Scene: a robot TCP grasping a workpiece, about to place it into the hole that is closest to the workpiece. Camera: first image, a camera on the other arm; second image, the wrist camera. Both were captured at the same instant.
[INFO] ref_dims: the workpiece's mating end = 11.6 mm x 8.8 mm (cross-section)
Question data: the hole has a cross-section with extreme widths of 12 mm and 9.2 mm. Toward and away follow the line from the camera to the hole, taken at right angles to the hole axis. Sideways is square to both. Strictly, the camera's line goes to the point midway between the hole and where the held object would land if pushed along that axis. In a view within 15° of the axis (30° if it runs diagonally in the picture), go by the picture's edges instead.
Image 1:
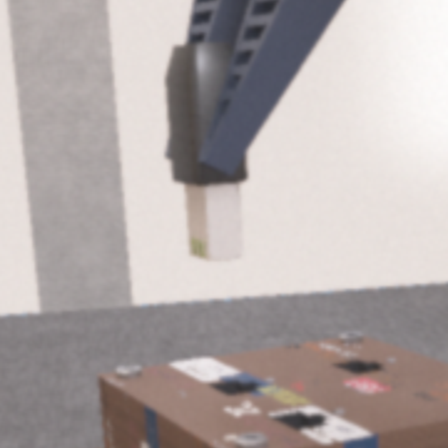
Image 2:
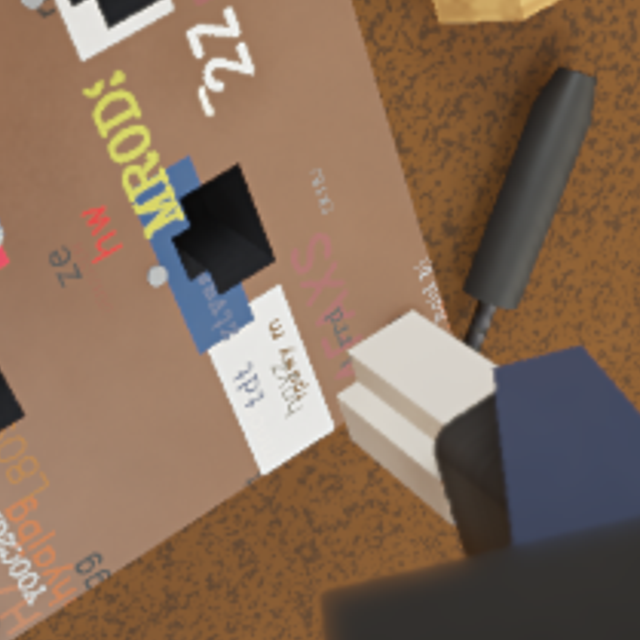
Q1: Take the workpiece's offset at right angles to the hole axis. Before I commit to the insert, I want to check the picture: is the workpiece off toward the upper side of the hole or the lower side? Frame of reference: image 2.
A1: It's off toward the lower side in the picture.

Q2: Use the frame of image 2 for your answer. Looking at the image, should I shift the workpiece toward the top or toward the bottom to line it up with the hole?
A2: Shift it toward the top of the image.

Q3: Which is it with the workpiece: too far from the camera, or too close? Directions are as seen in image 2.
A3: Too far from the camera, 4.5 mm.

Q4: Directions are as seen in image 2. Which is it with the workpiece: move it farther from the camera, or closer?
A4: Move it closer to the camera, 4.5 mm.
